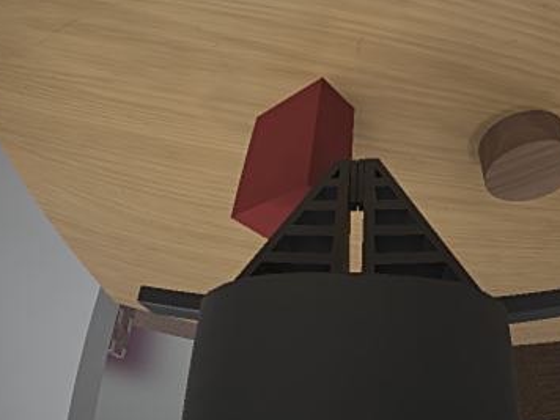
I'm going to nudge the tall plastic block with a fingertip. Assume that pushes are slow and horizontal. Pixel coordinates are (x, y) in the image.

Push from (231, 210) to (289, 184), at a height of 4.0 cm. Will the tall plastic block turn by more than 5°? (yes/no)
yes
